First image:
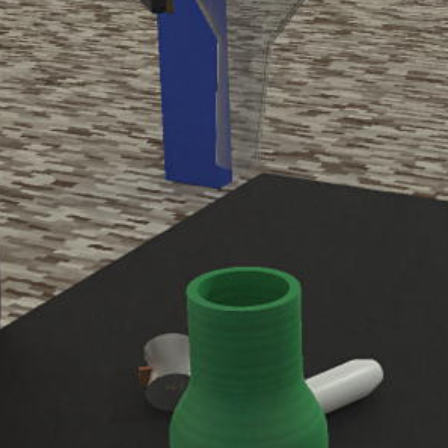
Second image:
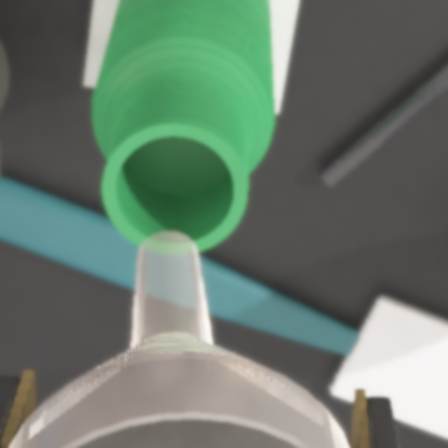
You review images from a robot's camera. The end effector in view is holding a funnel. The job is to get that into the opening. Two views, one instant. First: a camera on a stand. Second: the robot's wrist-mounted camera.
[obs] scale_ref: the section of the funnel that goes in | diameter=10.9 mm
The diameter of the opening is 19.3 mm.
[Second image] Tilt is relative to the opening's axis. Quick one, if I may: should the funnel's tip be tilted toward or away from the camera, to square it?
Away
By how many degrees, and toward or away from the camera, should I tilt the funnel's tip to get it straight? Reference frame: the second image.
4 degrees, away from the camera.
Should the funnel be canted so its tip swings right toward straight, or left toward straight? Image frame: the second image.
Right
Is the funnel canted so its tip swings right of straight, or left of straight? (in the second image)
Left
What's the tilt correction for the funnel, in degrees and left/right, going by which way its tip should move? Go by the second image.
5° right
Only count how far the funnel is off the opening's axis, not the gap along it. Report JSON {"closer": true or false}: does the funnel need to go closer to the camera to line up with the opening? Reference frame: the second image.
{"closer": false}
